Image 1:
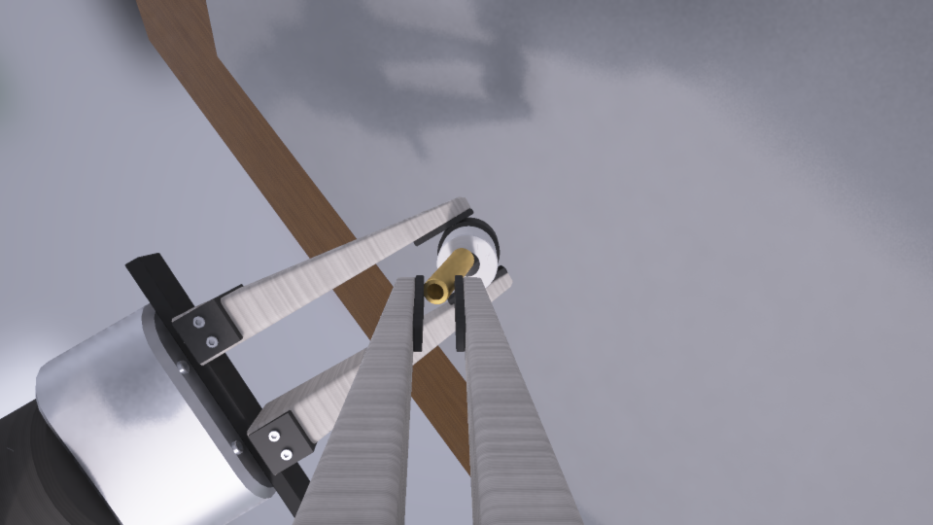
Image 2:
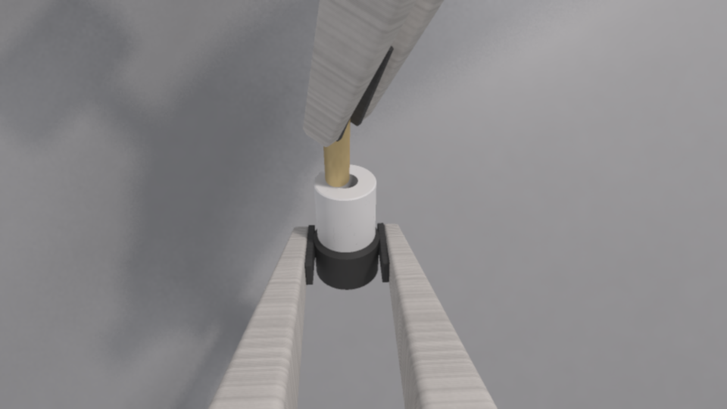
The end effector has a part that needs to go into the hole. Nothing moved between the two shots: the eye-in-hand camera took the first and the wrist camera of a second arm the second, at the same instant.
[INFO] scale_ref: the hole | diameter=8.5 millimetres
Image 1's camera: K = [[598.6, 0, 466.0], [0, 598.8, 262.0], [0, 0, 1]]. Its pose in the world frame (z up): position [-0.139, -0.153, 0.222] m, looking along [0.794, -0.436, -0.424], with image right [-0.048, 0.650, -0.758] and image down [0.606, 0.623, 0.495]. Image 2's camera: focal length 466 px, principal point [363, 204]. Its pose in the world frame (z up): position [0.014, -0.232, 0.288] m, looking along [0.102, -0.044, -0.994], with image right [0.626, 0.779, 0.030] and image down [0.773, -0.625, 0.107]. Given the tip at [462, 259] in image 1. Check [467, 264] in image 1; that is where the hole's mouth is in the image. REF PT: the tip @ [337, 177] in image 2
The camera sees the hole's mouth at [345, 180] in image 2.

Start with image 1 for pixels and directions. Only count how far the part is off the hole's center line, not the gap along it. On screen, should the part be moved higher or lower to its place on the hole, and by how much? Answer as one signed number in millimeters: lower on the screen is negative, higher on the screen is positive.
-2 mm
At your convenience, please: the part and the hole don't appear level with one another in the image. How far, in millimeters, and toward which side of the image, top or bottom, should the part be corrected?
Toward the bottom, 2 mm
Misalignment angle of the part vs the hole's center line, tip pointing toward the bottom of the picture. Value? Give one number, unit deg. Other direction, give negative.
-9
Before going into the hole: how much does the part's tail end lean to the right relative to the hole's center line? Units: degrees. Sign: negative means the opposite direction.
-14
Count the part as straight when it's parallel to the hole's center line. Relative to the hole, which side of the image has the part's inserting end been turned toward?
Right
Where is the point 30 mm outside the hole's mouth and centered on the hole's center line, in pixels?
[464, 283]
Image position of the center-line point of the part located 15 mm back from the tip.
[449, 274]
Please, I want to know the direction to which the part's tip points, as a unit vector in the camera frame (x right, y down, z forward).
[0.26, -0.32, 0.91]
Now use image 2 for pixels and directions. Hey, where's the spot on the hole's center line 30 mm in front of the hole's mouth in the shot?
[342, 93]
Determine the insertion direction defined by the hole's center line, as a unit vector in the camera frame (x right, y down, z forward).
[0.00, 0.79, 0.61]
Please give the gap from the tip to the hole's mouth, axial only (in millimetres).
2
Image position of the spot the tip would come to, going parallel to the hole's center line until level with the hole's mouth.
[337, 181]
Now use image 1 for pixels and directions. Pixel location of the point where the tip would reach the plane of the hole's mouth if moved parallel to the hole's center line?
[462, 258]
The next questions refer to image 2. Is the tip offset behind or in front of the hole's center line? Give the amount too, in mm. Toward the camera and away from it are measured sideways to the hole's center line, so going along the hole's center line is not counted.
0 mm
